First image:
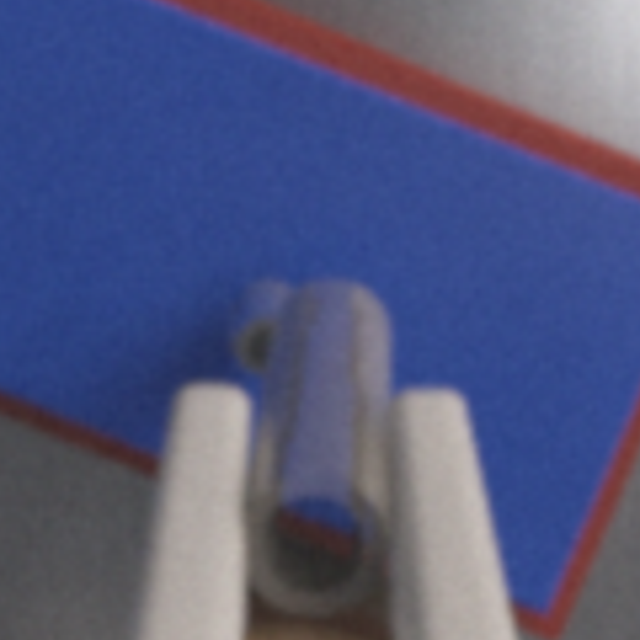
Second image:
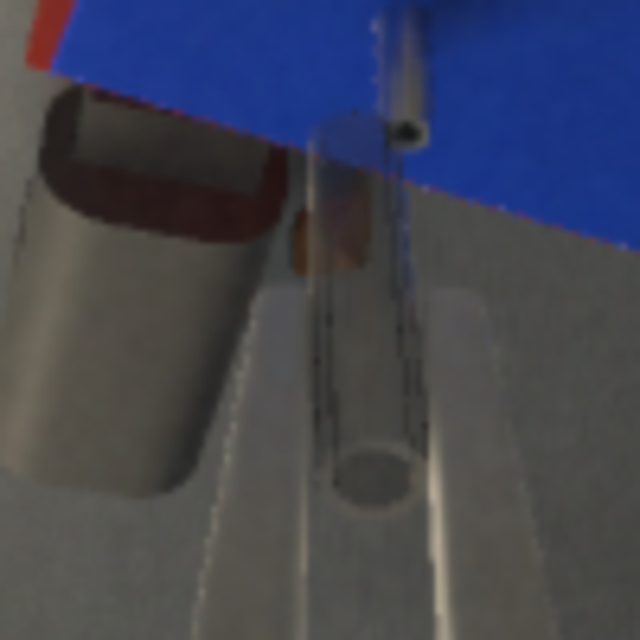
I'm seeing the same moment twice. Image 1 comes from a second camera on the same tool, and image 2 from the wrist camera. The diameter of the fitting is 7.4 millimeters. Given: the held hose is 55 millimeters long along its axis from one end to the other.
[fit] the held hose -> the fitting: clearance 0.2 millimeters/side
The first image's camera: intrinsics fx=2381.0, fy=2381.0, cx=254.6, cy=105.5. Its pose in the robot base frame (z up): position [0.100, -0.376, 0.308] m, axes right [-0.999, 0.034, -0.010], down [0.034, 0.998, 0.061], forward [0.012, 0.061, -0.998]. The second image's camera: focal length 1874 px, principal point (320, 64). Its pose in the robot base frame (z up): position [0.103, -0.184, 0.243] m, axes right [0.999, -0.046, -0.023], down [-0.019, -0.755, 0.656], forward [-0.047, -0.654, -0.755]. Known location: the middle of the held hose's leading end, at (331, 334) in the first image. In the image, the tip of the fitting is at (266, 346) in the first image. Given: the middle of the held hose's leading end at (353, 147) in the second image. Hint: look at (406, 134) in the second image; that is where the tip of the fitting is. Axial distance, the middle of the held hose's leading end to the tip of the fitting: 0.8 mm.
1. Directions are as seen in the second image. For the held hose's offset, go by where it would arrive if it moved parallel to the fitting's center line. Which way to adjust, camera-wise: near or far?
Near.

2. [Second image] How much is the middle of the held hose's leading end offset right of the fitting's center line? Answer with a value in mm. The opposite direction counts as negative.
-6.3

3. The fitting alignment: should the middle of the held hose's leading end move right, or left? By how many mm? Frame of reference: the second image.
right, 6.3 mm

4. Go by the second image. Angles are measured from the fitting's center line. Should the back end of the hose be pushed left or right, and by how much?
Left, 3°

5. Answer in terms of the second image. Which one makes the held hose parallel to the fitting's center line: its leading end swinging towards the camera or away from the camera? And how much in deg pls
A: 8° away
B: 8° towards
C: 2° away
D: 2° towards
B

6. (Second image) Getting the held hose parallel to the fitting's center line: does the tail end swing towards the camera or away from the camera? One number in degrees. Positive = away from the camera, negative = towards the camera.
8
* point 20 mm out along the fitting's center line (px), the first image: (264, 382)
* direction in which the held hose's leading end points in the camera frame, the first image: [0.06, -0.19, 0.98]
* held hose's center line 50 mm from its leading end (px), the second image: (372, 444)
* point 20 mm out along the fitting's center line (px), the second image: (408, 256)
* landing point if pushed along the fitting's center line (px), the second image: (353, 142)
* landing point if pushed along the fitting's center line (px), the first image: (331, 332)
